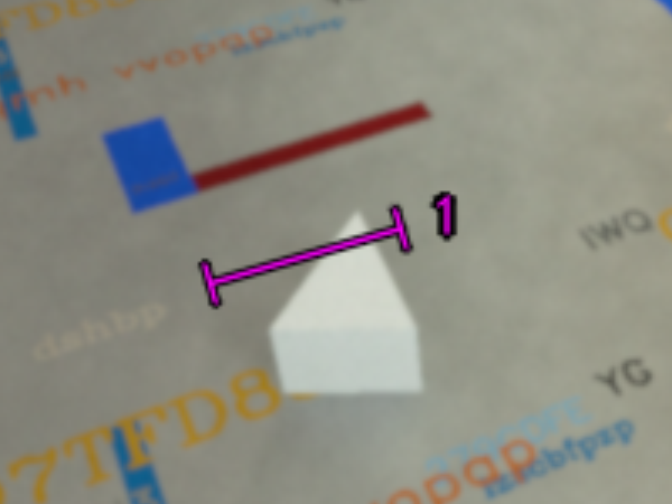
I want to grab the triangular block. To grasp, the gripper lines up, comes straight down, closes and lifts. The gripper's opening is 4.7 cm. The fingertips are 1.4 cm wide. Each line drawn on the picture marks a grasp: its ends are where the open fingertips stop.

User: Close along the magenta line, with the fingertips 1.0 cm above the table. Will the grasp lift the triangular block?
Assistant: Yes.
